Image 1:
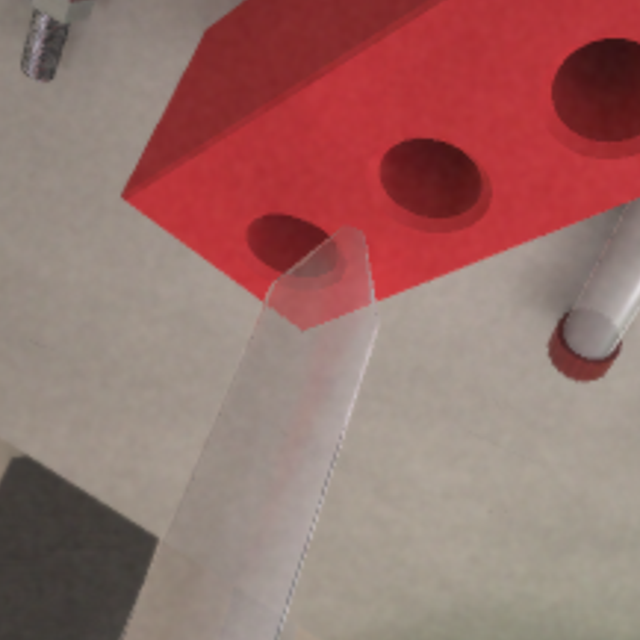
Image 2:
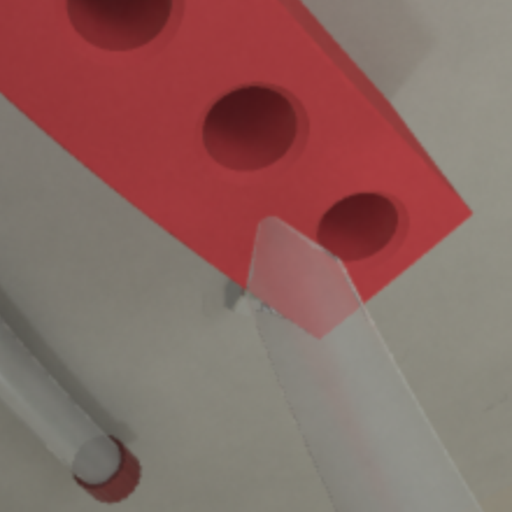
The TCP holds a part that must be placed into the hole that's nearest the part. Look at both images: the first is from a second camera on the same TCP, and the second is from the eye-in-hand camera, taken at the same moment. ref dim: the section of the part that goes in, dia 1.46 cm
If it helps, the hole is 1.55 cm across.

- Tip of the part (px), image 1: (352, 235)
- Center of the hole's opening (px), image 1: (429, 188)
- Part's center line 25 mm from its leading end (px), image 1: (295, 387)
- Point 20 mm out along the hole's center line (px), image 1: (408, 292)
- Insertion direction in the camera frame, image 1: [0.08, -0.84, 0.54]
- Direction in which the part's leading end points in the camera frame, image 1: [0.17, -0.85, 0.50]
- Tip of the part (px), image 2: (269, 225)
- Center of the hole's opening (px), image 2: (252, 135)
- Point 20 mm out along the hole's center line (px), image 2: (283, 210)
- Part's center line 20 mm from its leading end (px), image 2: (312, 323)
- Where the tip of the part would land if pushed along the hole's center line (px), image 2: (253, 183)
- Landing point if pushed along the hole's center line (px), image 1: (367, 179)

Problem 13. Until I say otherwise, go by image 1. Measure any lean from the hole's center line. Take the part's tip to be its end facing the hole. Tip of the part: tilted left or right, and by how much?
Right by 4°

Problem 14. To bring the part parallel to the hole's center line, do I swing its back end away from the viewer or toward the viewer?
Toward

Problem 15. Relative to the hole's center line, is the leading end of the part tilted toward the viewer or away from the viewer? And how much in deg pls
3 degrees toward
